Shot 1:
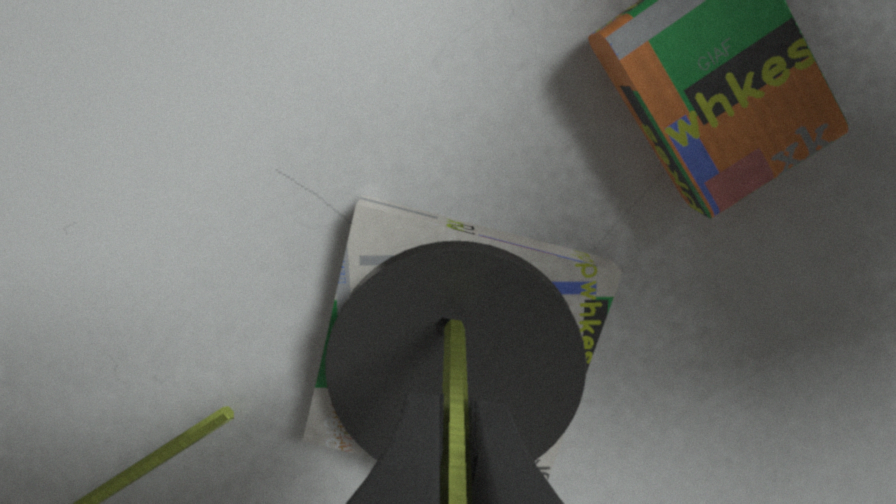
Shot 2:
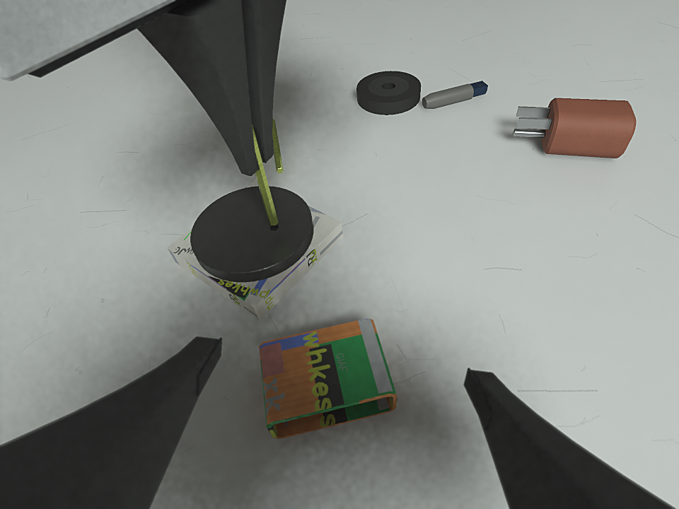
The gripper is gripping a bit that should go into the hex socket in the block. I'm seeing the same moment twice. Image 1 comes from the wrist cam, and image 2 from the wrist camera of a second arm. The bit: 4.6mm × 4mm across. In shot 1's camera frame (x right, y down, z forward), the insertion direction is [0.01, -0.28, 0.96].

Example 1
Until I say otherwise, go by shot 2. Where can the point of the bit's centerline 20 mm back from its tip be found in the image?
[265, 192]
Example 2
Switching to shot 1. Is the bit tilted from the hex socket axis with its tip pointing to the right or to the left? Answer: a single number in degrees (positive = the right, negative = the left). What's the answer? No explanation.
0
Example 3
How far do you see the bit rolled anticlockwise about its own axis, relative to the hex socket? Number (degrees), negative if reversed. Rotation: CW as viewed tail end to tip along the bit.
+7
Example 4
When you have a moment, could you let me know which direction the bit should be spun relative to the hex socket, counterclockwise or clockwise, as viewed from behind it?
Clockwise
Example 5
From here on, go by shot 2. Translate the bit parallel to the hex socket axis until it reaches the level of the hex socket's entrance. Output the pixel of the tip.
[276, 231]
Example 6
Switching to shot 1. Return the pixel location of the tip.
[454, 327]
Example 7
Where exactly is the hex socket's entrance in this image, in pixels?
[445, 327]
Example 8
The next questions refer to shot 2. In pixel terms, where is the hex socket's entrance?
[274, 227]
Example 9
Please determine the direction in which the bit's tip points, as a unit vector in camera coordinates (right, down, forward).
[0.08, 0.66, 0.75]
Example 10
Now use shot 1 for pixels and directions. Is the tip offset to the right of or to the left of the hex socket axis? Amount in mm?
2.3 mm right
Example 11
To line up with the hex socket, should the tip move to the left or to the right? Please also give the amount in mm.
2.3 mm left
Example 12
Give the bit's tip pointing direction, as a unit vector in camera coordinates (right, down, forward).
[0.01, -0.28, 0.96]
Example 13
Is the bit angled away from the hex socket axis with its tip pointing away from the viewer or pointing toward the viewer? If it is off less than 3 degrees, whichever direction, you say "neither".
neither
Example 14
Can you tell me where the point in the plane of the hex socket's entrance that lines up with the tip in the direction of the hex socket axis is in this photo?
[454, 317]
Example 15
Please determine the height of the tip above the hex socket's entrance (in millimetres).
5.9
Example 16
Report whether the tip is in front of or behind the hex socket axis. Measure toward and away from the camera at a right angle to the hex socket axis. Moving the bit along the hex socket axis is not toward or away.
in front
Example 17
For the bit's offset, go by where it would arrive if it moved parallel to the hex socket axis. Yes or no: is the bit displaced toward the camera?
Yes
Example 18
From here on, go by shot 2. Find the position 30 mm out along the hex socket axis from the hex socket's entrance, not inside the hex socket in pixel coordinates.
[260, 180]
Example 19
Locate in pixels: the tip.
[274, 223]
